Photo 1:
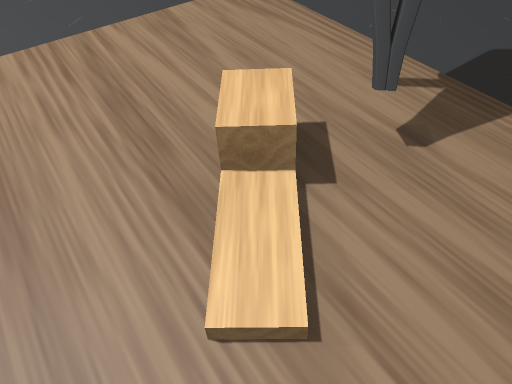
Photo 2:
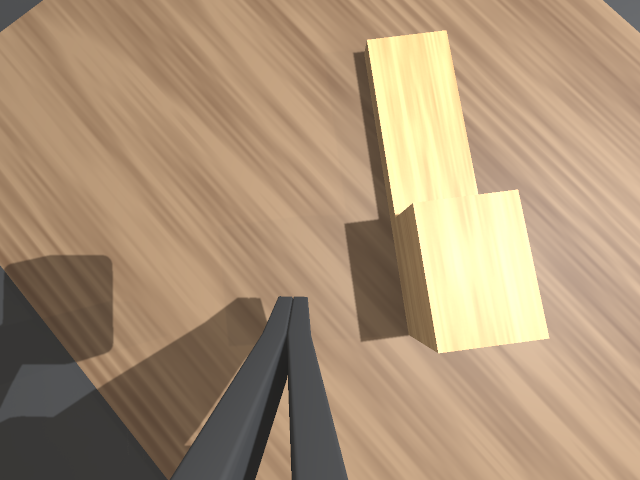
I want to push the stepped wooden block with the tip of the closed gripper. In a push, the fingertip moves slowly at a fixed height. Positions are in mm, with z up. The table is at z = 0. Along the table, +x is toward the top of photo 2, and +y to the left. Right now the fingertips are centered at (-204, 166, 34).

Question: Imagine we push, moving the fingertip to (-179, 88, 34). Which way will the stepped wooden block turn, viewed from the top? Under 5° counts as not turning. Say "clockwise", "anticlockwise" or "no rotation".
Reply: anticlockwise

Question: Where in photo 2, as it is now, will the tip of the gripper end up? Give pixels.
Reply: (497, 252)
